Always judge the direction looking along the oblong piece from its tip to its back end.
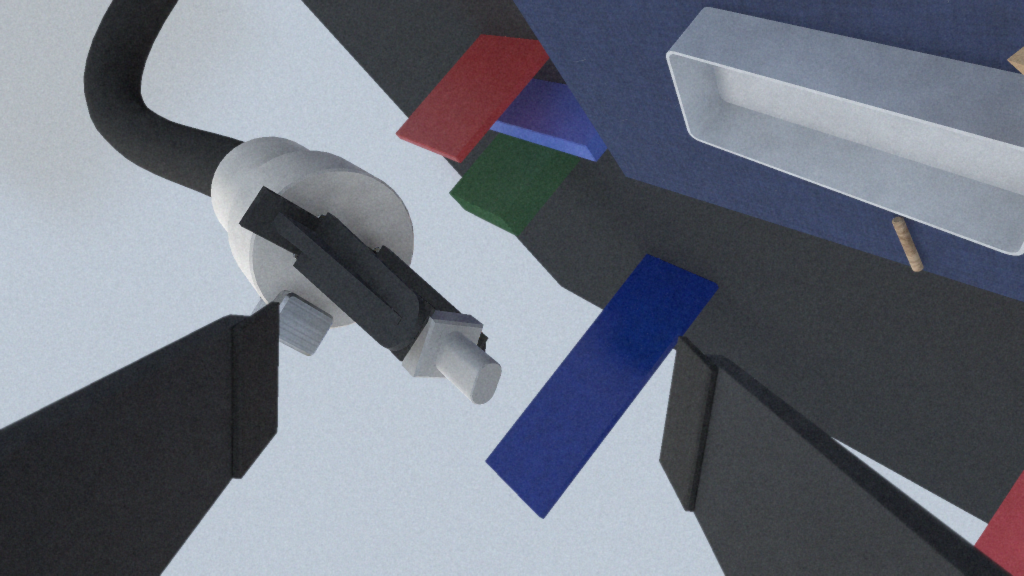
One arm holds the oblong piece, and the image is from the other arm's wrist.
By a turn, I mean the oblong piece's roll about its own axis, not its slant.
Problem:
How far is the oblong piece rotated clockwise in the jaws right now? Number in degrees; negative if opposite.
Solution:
-18

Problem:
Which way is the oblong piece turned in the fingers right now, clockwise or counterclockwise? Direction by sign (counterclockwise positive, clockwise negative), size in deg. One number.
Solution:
18
